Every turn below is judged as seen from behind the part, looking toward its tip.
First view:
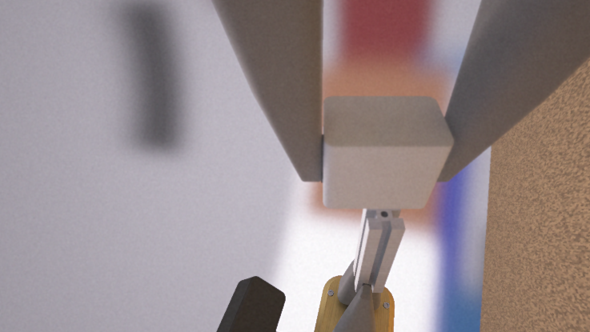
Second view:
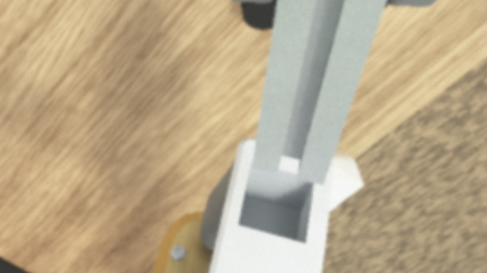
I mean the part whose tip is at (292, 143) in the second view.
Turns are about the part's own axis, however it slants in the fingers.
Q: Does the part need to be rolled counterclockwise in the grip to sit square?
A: yes
